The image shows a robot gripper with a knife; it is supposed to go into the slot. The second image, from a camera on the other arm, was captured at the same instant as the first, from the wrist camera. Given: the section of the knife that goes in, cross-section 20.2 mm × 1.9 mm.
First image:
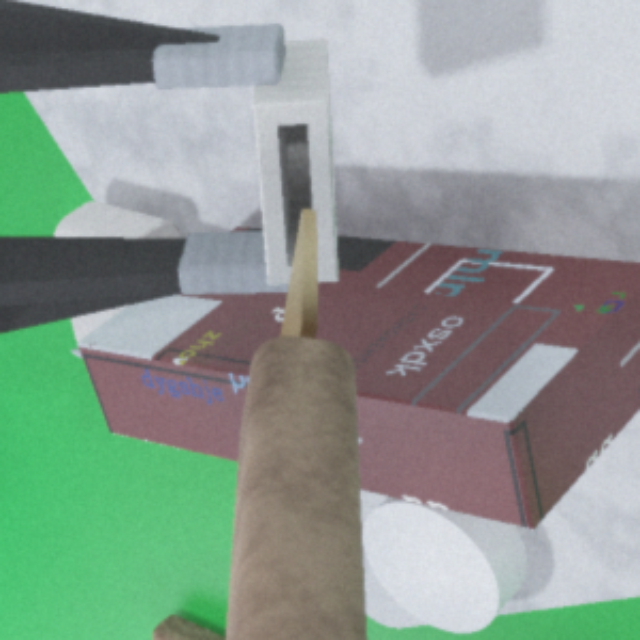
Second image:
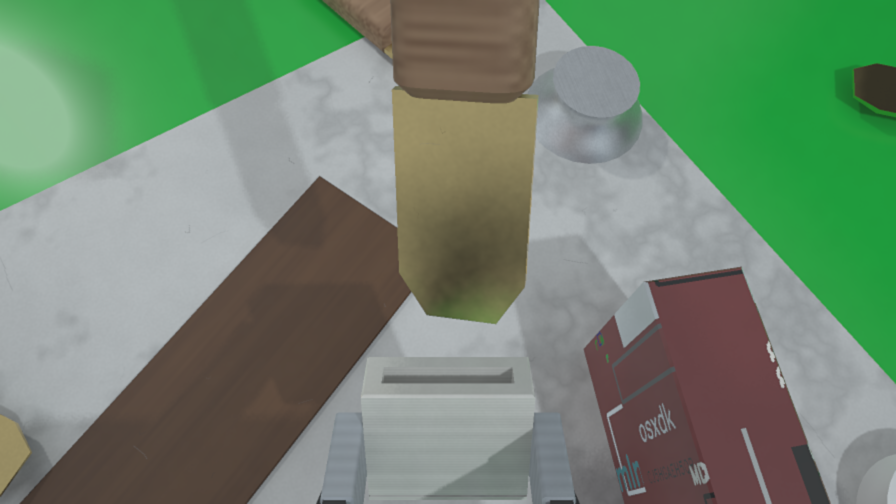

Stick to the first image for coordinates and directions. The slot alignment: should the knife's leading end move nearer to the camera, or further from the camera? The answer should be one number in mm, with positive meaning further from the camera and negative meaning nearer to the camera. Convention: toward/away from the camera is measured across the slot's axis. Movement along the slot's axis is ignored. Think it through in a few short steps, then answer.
The first image: tip at (298, 248), slot at (297, 197)
The second image: tip at (461, 318), slot at (448, 375)
Let g be the gap along the axis, d the offset away from the first image's camera, and s the offset to the right in the first image
s ≈ 0.3 mm
In the first image it looks 7.2 mm out along the axis: 0.43 g + 0.9 d = 7.2
In the second image it looks 9.2 mm out along the axis: 0.77 g - 0.05 d + 0.64 s = 9.2
Solving: g = 11.9 mm, d = 2.3 mm
Final answer: -2.3
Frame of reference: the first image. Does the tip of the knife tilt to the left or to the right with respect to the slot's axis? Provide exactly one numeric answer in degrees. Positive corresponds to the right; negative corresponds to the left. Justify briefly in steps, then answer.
Tip at (298, 248)
50 mm back along its center line: (295, 454)
If it were straight, that would be at (295, 454)
The difference has a component of 0.0 px to the right
At about 8.81 px/mm, that's 0.0 / 8.81 = 0.0 mm
Its back end leans asin(0.0 / 50) = 0° that way
Final answer: 0
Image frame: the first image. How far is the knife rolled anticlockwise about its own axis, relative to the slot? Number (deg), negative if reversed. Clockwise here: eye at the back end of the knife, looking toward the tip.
-12
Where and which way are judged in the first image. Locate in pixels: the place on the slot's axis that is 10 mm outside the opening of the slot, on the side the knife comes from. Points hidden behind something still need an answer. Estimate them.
(296, 228)
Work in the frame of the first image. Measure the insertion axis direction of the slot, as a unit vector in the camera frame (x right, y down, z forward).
[0.03, -0.59, 0.81]
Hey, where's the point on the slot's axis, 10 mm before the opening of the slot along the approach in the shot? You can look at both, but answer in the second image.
(448, 328)
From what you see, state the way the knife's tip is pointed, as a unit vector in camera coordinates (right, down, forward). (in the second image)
[0.00, 0.87, 0.50]
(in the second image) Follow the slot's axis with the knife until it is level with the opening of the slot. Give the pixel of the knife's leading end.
(460, 374)
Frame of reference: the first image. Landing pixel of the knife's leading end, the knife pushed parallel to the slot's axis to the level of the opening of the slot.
(299, 211)
